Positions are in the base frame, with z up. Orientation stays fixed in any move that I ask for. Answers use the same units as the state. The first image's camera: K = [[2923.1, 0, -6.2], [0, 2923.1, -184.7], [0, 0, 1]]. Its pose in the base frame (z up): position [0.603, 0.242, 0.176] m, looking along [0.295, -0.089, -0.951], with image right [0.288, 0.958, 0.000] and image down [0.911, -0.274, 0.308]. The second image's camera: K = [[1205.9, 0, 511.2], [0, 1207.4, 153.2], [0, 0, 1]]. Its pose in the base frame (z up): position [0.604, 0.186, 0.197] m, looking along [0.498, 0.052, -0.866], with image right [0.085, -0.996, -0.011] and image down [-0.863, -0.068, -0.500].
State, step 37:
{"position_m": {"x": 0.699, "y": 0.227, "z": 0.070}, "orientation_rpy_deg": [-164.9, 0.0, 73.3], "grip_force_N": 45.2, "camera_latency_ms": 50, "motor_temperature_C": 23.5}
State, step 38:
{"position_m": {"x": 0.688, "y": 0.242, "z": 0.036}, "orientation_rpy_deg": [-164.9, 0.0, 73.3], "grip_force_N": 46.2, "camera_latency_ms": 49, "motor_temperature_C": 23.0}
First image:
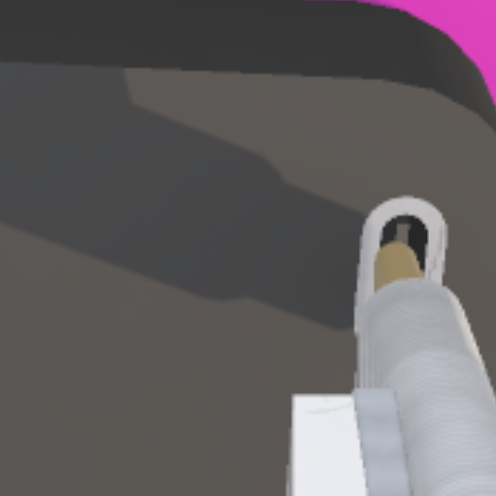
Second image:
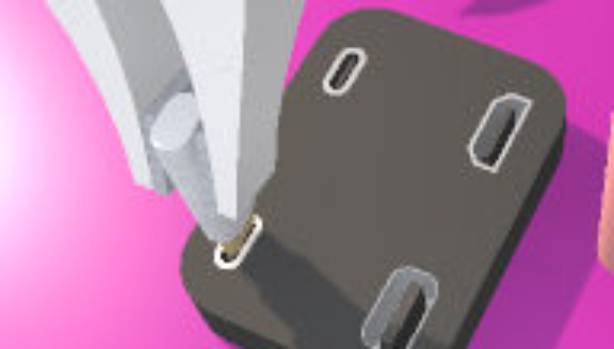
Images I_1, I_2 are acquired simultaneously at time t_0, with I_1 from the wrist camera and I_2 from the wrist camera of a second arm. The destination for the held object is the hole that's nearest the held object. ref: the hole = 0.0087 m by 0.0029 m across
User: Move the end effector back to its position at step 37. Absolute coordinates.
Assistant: {"x": 0.699, "y": 0.227, "z": 0.070}
